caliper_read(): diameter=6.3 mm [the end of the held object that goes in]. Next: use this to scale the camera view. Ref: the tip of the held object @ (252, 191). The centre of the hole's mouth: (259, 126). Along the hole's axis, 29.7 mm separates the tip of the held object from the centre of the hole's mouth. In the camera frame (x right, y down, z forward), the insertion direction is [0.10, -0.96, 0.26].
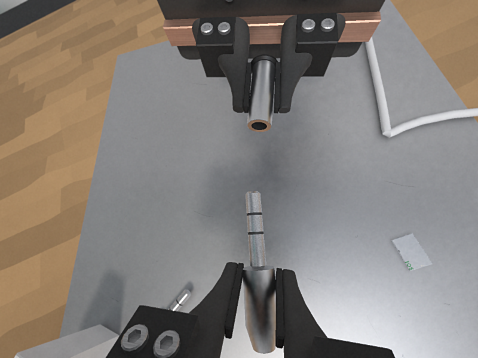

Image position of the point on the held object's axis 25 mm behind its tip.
(257, 254)
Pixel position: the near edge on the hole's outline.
(259, 121)
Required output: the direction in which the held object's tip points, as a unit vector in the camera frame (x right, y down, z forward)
[-0.05, -0.96, 0.26]
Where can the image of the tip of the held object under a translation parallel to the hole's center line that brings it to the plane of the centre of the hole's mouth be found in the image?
(258, 129)
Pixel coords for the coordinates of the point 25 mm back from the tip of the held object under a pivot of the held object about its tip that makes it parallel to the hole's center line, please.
(247, 253)
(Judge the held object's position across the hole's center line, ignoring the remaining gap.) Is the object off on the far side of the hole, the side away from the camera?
Yes
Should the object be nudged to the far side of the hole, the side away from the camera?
No
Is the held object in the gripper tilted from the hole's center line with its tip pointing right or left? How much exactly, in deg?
9° left
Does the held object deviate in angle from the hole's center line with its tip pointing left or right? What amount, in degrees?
9° left
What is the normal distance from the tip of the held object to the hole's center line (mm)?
3.0
